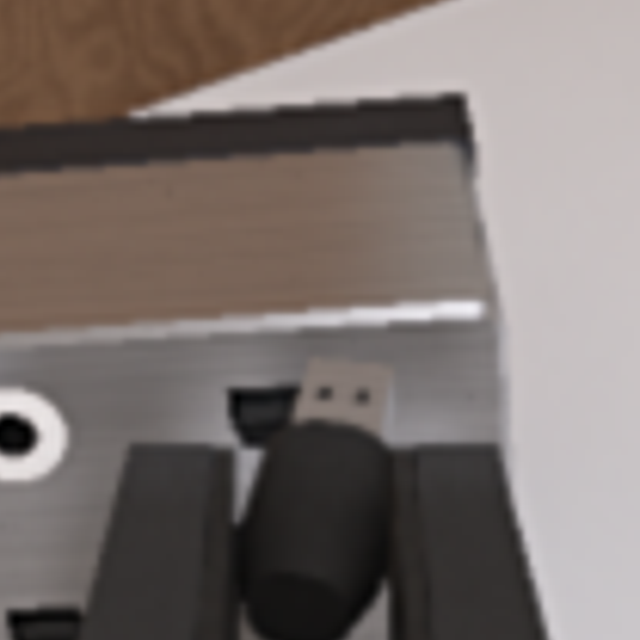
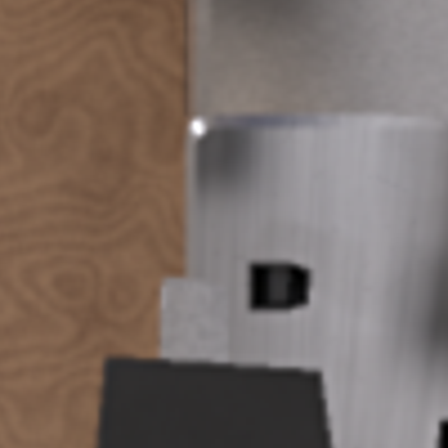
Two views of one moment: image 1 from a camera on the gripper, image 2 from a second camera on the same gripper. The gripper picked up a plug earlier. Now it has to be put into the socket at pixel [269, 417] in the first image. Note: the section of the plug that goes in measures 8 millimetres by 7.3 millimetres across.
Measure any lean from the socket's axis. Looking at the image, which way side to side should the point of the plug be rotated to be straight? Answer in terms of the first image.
Left

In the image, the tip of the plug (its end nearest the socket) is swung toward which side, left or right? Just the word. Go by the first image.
right

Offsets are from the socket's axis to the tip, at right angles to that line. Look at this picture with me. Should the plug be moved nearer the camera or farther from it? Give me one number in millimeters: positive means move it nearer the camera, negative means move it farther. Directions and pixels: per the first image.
-11.8 mm

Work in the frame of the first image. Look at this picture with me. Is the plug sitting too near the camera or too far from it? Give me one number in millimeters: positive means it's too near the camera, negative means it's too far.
+11.8 mm

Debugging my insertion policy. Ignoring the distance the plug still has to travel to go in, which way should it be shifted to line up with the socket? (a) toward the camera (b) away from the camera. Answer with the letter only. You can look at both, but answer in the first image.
b

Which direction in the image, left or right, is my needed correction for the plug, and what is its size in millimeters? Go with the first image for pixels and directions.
Left, 8.4 mm

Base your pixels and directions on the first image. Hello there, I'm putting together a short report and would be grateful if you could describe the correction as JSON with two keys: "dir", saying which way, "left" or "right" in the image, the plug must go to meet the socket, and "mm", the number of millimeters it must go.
{"dir": "left", "mm": 8.4}

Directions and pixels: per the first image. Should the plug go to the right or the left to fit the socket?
It should go to the left.
